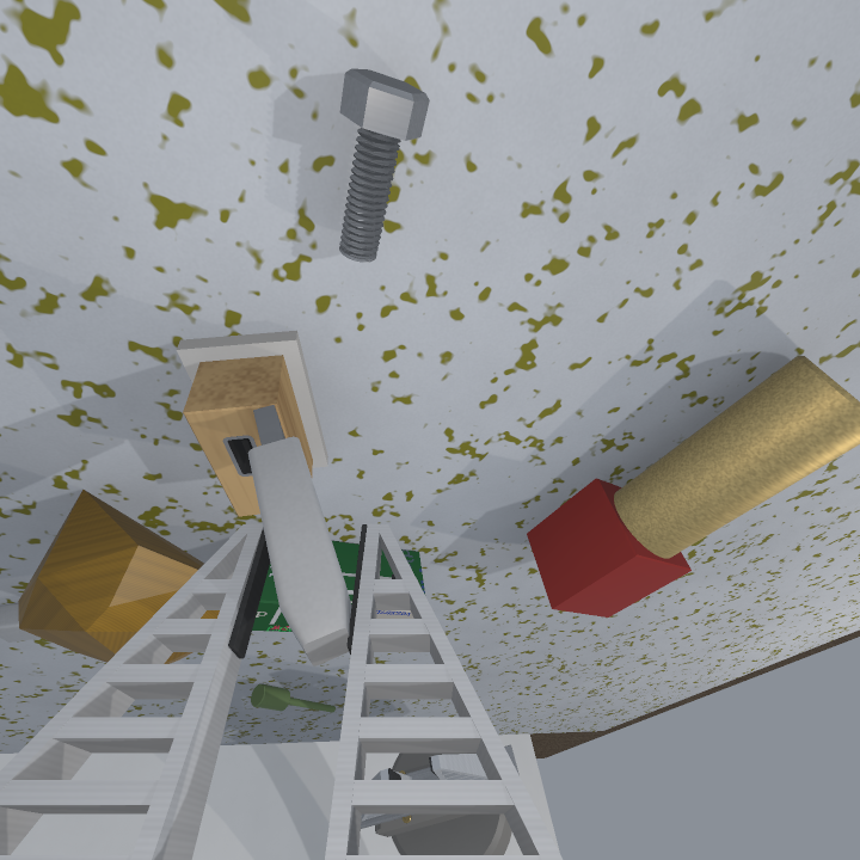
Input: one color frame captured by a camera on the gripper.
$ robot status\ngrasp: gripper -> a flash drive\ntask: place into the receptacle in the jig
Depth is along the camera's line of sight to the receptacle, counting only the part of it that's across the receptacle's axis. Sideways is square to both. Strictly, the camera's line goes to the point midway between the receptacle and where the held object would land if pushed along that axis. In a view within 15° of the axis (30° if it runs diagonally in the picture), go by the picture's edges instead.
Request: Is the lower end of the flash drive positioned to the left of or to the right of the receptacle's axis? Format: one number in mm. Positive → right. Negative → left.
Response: 4.2

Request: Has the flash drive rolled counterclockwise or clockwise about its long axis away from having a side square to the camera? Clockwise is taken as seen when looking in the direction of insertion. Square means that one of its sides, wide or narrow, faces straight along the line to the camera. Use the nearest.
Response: Counterclockwise

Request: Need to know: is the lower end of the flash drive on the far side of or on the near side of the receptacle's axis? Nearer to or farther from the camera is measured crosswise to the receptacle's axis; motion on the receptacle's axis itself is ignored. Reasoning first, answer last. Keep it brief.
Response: Tip at (270, 426), receptacle at (245, 456)
Gap along the axis ≈ 0.7 mm
Pushed straight in, it lands at (270, 424)
Its miss has a component of 35.7 px to the near side
Scale that way ≈ 2.94 px/mm
Offset = 35.7 / 2.94 = 12.1 mm
Answer: Near side

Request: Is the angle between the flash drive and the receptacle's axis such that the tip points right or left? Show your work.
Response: Tip at (270, 426)
50 mm back along its center line: (326, 637)
If it were straight, that would be at (236, 663)
The difference has a component of 84.4 px right
At about 6.89 px/mm, that's 84.4 / 6.89 = 12.2 mm
Its tail end leans asin(12.2 / 50) = 14° that way, so its tip points left
Answer: Left

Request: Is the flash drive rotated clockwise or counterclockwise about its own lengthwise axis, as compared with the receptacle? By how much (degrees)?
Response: 0 degrees

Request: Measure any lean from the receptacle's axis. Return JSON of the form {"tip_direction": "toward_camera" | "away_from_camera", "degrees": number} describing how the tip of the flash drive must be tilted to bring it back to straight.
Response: {"tip_direction": "toward_camera", "degrees": 6}

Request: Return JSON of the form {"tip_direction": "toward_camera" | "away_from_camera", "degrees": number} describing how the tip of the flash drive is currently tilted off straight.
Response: {"tip_direction": "away_from_camera", "degrees": 6}

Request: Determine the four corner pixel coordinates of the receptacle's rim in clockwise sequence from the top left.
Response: (226, 440), (249, 437), (263, 472), (242, 474)

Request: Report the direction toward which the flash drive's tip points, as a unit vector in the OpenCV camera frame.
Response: [-0.40, -0.65, 0.65]
